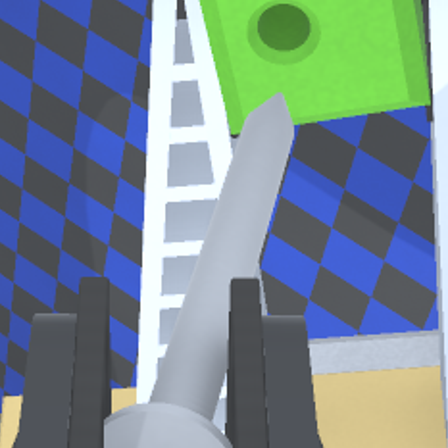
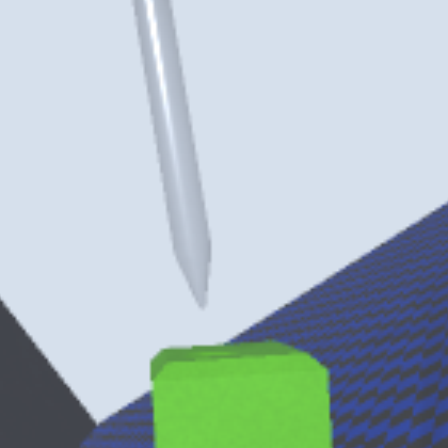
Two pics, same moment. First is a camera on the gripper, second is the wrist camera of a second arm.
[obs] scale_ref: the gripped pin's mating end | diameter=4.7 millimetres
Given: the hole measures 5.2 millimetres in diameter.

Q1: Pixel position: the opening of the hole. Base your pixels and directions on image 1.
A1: [283, 32]
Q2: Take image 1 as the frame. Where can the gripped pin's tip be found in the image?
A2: [279, 95]
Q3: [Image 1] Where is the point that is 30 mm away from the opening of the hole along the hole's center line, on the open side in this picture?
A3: [275, 204]
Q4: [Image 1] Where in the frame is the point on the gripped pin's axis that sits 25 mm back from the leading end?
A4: [238, 227]
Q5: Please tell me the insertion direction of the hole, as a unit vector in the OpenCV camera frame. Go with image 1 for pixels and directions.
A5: [0.05, -0.57, 0.82]
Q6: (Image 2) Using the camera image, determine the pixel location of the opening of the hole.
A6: [210, 353]
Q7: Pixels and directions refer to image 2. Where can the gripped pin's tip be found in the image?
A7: [202, 308]
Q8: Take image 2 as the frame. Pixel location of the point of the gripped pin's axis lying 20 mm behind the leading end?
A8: [176, 149]
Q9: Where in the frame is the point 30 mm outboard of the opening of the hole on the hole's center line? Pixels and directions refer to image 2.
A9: [196, 117]
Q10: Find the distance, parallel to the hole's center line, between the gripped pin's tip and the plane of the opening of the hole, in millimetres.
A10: 5.9 mm
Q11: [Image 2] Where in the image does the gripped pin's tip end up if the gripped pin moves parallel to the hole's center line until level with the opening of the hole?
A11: [205, 356]
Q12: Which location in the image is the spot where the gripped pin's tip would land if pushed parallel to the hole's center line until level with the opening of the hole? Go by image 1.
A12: [281, 65]
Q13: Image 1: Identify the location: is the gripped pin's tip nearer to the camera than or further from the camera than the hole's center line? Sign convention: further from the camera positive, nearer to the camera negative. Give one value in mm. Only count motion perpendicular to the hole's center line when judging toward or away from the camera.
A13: 3.6
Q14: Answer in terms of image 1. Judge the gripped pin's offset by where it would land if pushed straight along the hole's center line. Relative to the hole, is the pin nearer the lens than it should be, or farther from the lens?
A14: Farther
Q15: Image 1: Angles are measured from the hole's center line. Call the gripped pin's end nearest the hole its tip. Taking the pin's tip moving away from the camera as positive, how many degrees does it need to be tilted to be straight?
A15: -4°
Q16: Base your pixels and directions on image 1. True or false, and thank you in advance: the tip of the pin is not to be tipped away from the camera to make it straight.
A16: True
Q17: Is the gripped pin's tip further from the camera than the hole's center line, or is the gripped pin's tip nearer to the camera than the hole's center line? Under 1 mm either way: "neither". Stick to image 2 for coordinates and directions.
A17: Nearer
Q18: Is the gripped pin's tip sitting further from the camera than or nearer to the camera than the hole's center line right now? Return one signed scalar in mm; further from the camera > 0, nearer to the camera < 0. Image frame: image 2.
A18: -3.5
